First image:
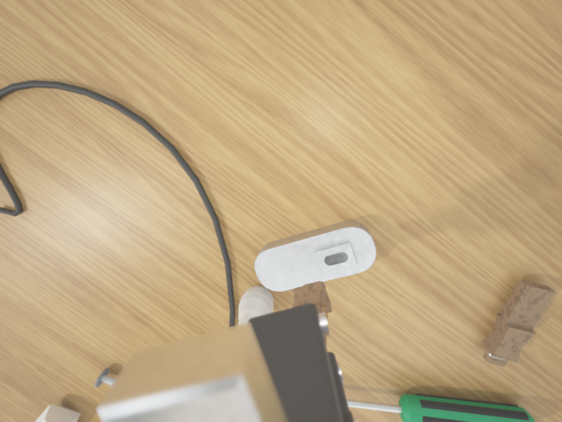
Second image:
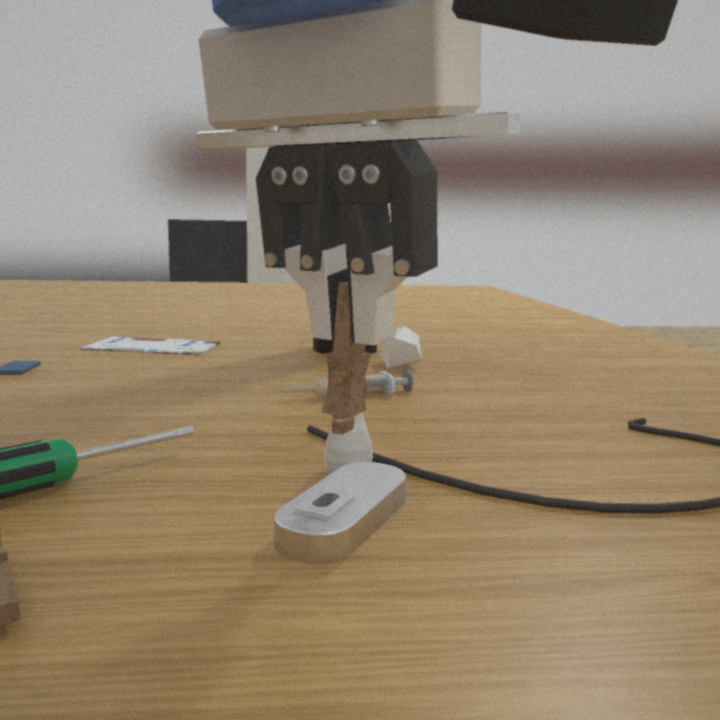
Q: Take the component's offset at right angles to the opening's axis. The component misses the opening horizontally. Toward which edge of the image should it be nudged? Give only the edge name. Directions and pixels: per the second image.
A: left
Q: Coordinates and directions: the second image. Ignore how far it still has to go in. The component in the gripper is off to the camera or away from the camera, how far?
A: Away from the camera, 10.3 mm.
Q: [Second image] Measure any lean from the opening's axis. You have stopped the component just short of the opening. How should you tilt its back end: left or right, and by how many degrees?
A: Left, 4°
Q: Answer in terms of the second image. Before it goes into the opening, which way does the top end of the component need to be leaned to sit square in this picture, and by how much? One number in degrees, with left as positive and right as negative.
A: 4°
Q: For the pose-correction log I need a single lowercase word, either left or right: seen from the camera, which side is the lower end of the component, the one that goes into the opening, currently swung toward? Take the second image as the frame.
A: left
